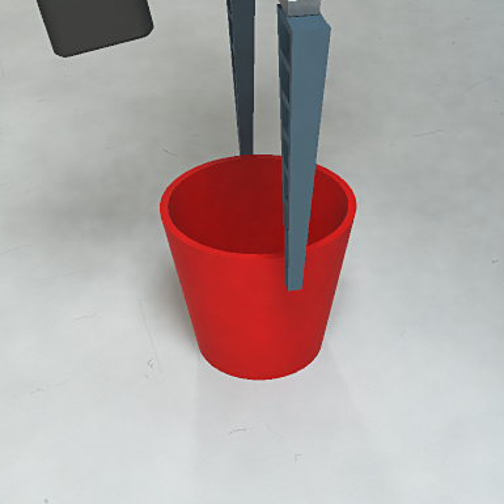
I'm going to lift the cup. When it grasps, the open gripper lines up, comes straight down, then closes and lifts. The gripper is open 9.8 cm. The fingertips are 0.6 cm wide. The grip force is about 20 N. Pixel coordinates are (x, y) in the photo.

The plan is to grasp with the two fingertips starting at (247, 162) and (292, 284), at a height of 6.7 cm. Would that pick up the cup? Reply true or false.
true
